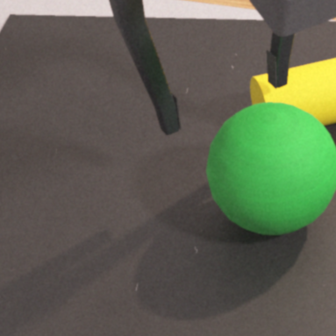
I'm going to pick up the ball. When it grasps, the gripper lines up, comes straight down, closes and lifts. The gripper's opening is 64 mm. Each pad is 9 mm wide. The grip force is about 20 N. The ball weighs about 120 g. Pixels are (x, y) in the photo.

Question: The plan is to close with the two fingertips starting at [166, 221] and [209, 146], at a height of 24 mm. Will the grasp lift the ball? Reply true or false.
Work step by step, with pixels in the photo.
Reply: Way in: clear.
Between the pads: nothing. They close 5 mm to the side of it.
Answer: false
